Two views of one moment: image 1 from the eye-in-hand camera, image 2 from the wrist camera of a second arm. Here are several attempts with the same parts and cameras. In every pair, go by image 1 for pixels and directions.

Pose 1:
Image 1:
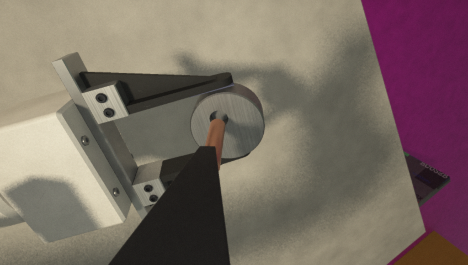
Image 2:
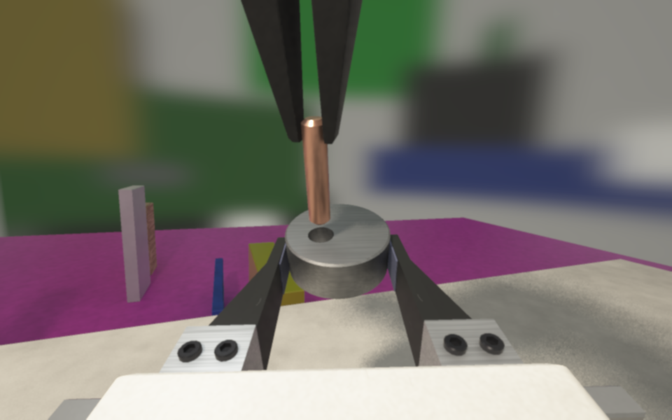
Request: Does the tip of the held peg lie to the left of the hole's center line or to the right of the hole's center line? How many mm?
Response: 0.0 mm
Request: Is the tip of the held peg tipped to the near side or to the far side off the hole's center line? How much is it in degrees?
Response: 0 deg
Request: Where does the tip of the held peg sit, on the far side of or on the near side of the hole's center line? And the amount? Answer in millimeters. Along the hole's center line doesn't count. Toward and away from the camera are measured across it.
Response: 0.0 mm
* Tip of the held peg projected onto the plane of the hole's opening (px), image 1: (218, 119)

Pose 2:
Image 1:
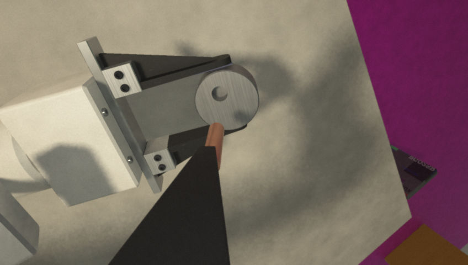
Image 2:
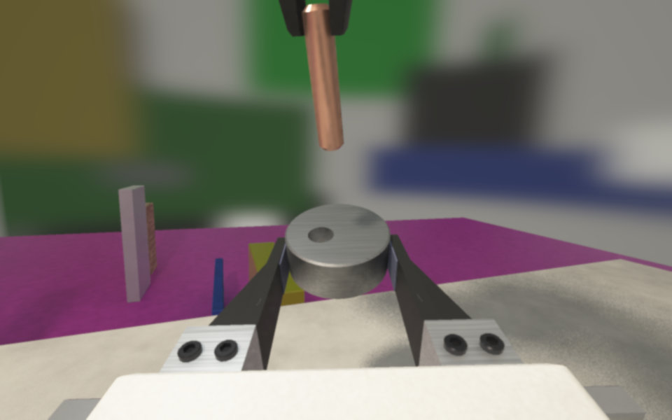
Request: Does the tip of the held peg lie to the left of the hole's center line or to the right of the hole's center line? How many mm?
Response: Right, 0.9 mm
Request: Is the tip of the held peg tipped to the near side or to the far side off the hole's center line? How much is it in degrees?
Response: Far side, 4 deg
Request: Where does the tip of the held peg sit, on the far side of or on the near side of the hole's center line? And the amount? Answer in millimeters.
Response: Far side, 5.3 mm
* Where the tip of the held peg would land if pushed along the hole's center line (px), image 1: (220, 102)

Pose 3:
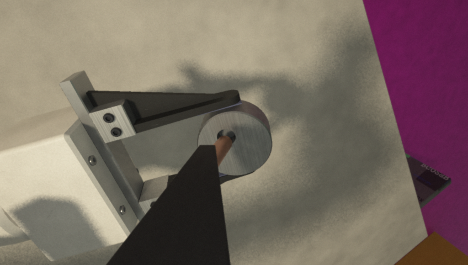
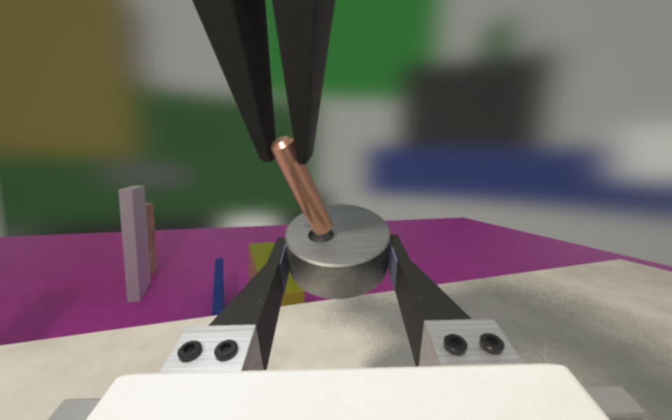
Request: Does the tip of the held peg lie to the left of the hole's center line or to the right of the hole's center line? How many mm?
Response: Left, 0.2 mm
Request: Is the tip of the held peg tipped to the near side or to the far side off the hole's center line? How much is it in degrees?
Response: Far side, 17 deg
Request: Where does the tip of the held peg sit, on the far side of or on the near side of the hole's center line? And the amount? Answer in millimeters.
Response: Far side, 1.6 mm
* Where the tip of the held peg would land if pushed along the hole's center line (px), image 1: (225, 139)

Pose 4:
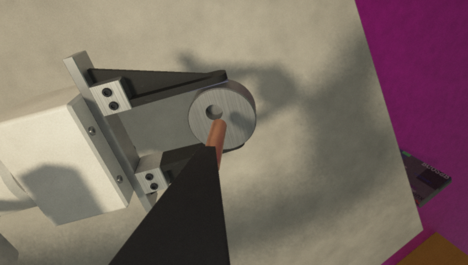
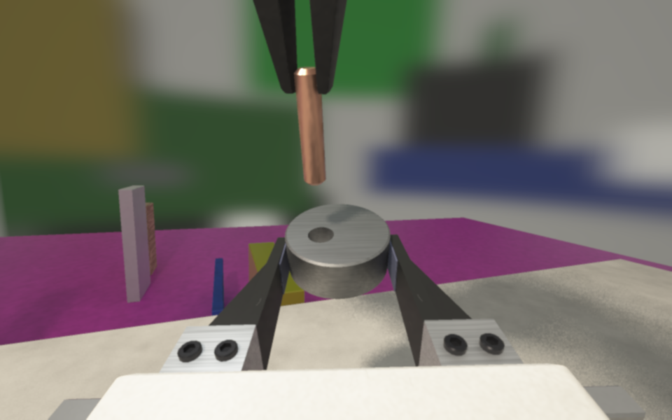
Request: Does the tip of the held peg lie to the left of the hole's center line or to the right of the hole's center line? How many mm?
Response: Right, 4.2 mm
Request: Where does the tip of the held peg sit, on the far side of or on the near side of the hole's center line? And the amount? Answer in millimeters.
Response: Near side, 3.5 mm
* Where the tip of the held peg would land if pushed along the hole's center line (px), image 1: (222, 108)

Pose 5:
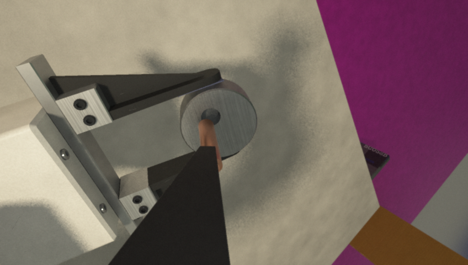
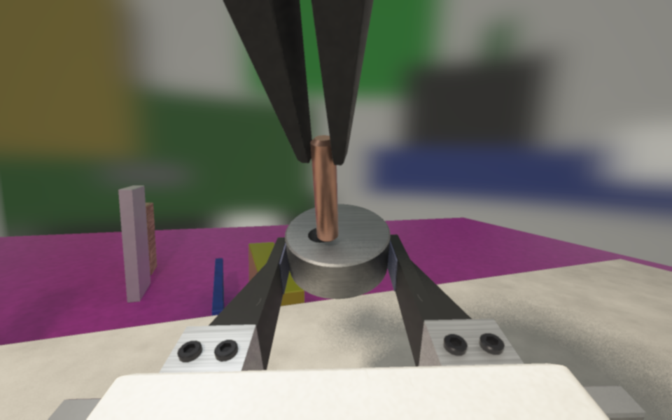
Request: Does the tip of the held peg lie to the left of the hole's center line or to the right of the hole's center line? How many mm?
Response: Left, 3.2 mm
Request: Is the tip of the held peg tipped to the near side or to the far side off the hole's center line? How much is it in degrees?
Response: 0 deg
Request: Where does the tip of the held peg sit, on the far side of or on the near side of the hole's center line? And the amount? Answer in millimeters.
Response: Far side, 3.1 mm
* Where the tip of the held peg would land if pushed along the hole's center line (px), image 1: (205, 123)

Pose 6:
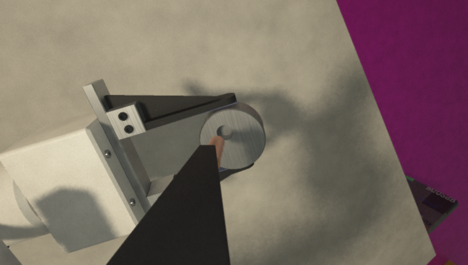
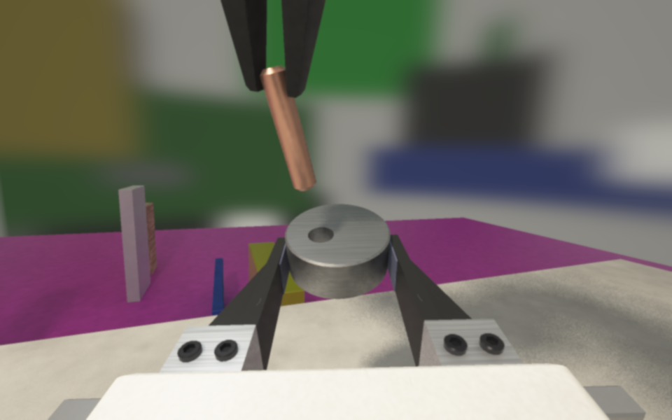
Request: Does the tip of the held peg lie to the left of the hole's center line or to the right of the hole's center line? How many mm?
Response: Left, 3.2 mm
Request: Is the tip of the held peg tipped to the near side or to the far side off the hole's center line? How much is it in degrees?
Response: Far side, 11 deg
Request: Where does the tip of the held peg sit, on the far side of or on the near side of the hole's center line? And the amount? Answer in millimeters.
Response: Near side, 2.8 mm
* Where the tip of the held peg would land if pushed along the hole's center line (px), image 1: (220, 127)
